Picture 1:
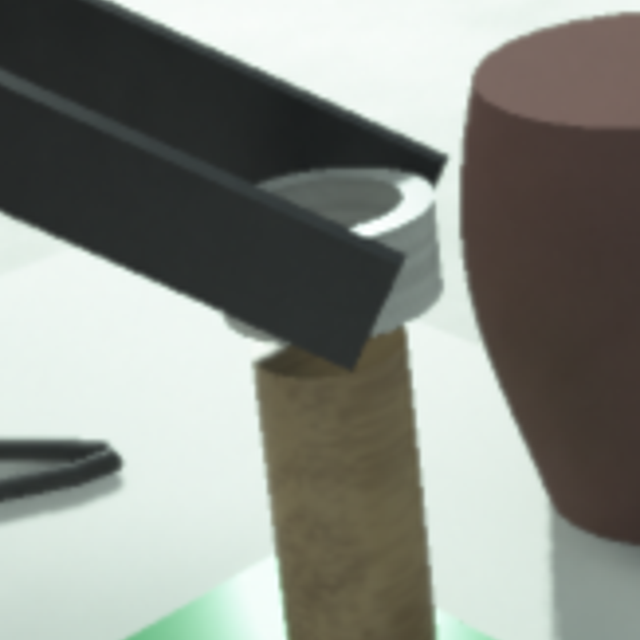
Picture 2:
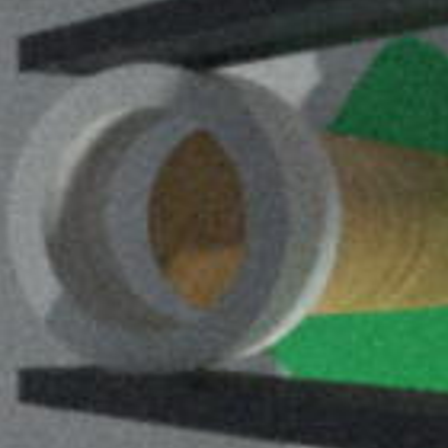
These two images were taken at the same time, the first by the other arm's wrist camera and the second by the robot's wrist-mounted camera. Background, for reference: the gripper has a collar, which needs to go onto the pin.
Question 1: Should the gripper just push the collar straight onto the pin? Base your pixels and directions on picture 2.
Not yet. Tilt the collar's tail end 3° toward the top of the picture, pivoting on its leading end. Shift the collar 1.2 mm toward the viewer. Then push it straight on.
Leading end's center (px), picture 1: [333, 301]
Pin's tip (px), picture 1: [329, 341]
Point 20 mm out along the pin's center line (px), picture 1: [314, 209]
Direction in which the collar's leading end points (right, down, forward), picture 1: [0.07, 0.97, 0.25]
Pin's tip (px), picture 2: [236, 218]
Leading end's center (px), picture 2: [201, 217]
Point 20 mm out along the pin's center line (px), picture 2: [150, 212]
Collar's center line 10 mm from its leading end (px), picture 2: [158, 219]
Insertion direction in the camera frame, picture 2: [0.57, 0.00, 0.82]
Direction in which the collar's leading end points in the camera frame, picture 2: [0.56, -0.05, 0.83]
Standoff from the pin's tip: 6.2 mm
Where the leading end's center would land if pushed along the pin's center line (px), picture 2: [226, 219]
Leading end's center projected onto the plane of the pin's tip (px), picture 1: [338, 341]
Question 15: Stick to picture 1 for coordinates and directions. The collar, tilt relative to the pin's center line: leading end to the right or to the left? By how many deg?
0°
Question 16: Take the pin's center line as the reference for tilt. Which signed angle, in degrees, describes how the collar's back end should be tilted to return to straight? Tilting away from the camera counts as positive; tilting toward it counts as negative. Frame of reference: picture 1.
-3°
